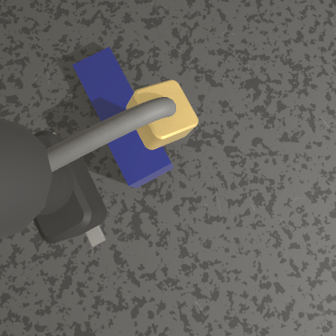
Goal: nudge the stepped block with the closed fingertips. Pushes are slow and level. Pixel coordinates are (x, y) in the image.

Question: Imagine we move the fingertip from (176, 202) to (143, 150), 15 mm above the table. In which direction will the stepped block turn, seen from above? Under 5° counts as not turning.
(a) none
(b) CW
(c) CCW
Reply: a
